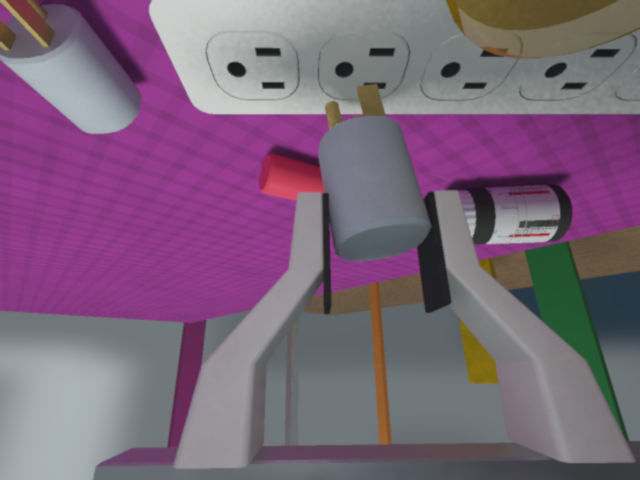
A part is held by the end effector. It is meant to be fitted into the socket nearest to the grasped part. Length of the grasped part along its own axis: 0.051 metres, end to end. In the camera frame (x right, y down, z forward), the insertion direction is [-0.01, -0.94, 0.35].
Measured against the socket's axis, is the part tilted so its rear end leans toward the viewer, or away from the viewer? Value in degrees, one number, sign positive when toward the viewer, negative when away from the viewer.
1
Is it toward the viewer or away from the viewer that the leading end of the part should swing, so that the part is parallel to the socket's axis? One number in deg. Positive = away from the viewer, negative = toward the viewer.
-1
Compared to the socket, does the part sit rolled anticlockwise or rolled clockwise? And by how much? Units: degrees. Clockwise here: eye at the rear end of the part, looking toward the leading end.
1 deg anticlockwise
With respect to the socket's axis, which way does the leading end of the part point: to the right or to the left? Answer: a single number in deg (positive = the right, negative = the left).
-8
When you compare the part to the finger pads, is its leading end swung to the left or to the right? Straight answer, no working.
Left
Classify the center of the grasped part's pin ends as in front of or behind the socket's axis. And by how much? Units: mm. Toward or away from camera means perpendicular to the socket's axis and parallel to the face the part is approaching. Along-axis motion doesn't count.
5 mm behind
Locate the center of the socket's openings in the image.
(362, 70)
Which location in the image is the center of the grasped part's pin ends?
(349, 103)
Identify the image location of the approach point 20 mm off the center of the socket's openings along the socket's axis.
(366, 119)
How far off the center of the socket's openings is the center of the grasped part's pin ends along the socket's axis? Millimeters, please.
8 mm
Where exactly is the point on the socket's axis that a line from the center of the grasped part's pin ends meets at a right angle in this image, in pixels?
(363, 88)
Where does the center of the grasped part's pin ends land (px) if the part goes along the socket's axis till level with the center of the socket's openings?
(347, 85)
